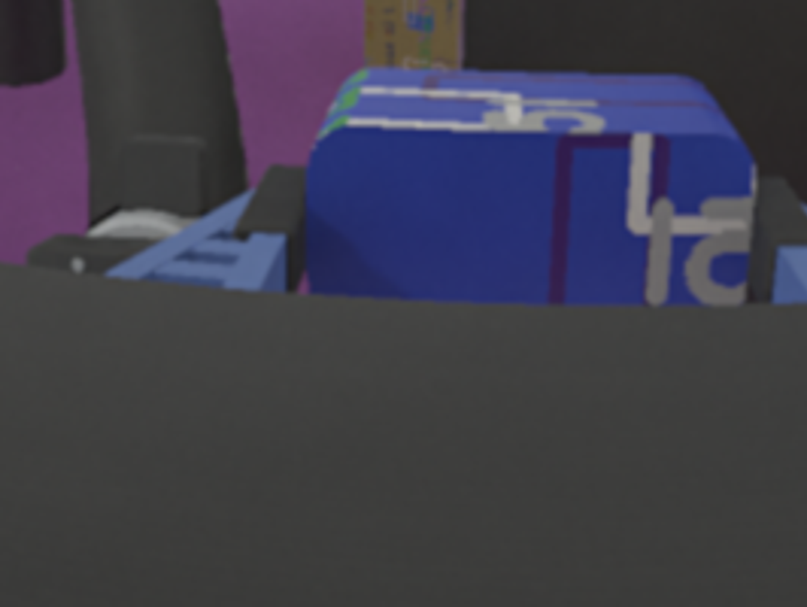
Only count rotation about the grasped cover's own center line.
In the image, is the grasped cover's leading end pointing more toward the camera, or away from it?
away
